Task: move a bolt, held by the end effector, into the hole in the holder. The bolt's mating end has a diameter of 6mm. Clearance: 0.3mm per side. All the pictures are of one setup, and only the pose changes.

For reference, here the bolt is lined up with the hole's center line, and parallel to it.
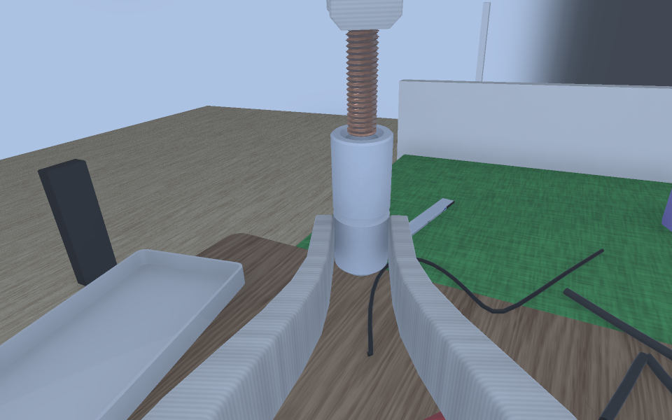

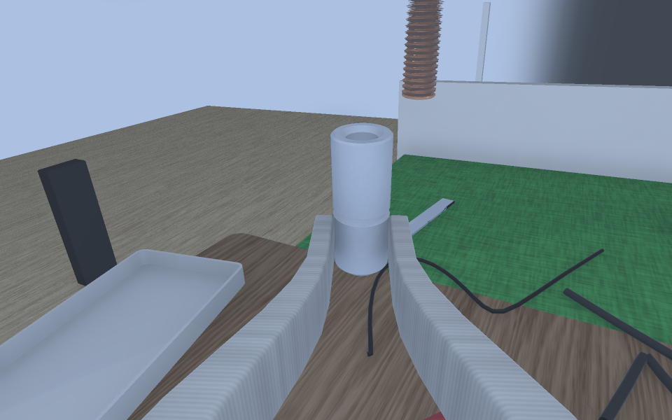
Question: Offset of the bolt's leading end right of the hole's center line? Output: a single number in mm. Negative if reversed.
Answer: 10.2
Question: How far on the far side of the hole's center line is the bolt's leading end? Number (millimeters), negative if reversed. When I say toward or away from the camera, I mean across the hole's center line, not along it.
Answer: -4.8
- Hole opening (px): (361,132)
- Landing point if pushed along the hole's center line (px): (414,142)
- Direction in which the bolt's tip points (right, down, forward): [0.02, 0.87, 0.49]

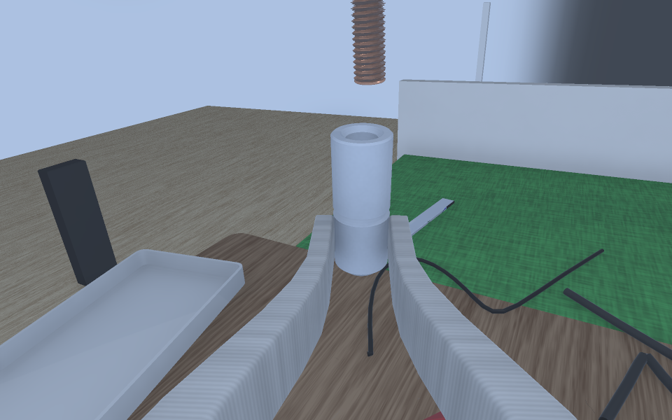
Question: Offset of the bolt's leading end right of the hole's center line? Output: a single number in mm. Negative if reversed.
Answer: 1.4
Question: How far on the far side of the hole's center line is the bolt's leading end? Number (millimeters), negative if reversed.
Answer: -0.7
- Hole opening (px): (361,132)
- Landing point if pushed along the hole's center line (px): (369,133)
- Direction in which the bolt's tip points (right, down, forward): [0.07, 0.85, 0.51]

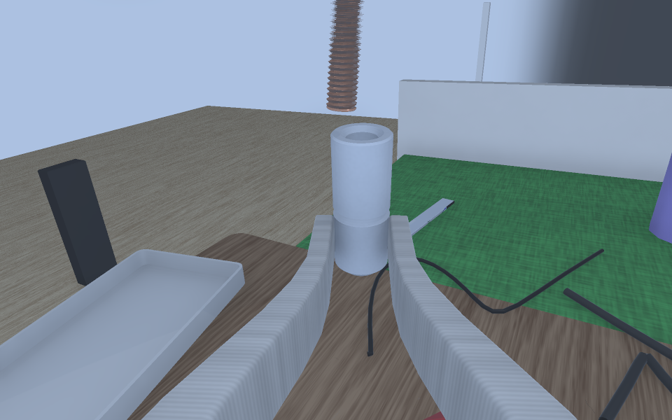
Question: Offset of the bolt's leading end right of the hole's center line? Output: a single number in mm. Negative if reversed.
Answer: -4.0
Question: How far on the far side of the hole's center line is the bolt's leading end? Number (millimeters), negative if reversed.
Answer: -0.4
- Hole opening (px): (361,132)
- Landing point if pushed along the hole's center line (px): (341,133)
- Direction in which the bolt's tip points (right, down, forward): [-0.05, 0.90, 0.44]

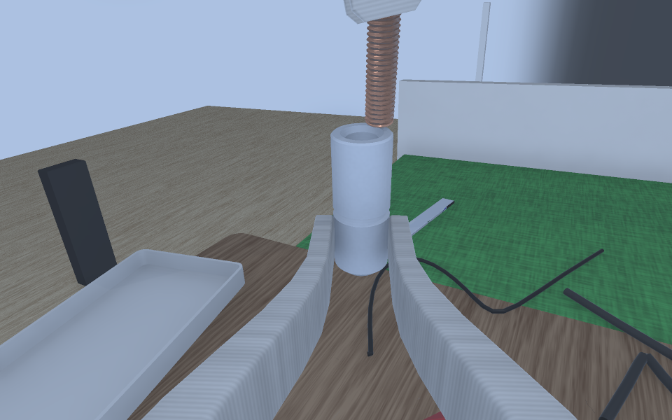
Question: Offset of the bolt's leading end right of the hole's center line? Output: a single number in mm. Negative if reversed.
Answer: 3.4
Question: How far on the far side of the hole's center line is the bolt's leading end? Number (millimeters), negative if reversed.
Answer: 3.4
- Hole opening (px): (361,132)
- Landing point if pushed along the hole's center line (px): (379,126)
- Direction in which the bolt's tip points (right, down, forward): [0.03, 0.77, 0.63]
